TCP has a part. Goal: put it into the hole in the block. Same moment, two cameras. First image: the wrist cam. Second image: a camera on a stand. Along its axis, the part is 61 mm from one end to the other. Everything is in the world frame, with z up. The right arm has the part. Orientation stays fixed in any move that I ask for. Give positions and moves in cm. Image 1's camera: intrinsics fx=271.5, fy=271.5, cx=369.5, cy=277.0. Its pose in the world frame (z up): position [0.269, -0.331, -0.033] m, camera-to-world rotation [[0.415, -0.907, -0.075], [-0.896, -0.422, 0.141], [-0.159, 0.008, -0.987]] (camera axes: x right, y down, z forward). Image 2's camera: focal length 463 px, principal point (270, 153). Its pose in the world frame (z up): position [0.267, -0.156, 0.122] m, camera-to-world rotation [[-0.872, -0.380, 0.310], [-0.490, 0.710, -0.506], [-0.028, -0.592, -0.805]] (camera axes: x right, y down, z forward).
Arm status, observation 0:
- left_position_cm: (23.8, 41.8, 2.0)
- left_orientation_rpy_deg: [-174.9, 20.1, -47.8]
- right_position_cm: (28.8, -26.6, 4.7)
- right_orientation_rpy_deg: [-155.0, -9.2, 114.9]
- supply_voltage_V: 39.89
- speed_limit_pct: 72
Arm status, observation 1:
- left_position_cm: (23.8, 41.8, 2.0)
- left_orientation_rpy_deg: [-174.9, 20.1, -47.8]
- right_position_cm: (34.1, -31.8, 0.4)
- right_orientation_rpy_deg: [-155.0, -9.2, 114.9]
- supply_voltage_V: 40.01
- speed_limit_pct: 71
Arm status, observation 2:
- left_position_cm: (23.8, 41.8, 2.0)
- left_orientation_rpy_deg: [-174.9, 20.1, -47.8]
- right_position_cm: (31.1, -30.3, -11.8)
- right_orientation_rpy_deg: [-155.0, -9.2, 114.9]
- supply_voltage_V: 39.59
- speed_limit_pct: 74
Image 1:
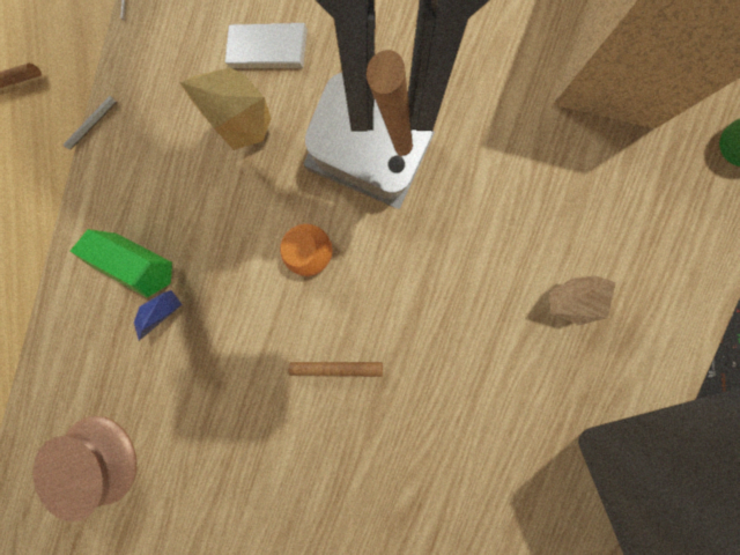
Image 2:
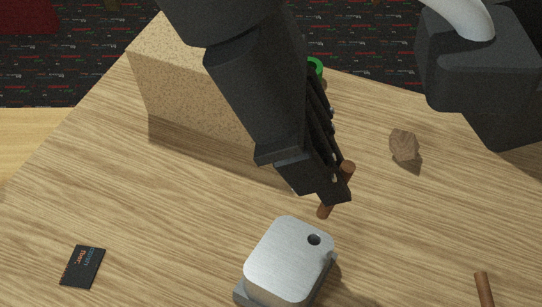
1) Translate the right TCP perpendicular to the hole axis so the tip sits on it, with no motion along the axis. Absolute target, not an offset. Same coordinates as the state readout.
(31.2, -30.2, -11.8)
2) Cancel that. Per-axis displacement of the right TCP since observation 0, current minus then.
(2.3, -3.7, -16.5)
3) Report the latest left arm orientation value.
[-174.9, 20.1, -47.8]
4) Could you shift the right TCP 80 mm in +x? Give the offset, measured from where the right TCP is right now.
(8.0, 0.0, 0.0)
